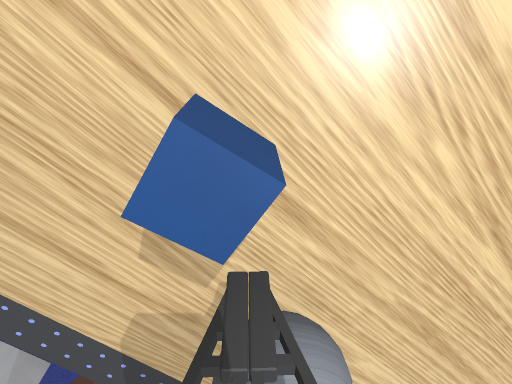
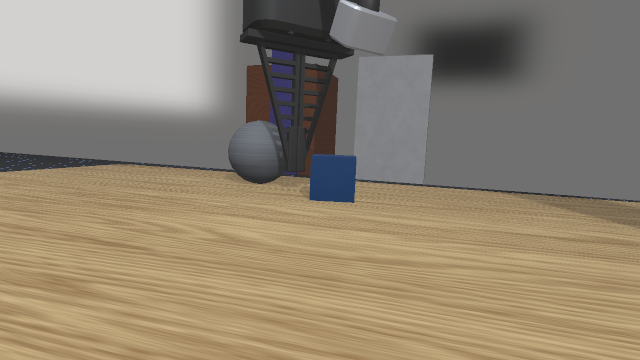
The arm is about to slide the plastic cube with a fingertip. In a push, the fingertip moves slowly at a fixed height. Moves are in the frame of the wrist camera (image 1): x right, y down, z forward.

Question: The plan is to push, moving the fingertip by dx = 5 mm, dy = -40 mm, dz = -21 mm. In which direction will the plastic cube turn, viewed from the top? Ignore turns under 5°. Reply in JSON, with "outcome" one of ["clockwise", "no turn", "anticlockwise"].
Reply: {"outcome": "anticlockwise"}

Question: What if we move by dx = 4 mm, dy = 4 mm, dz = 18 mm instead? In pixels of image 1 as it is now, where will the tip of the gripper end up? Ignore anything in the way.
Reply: [256, 274]
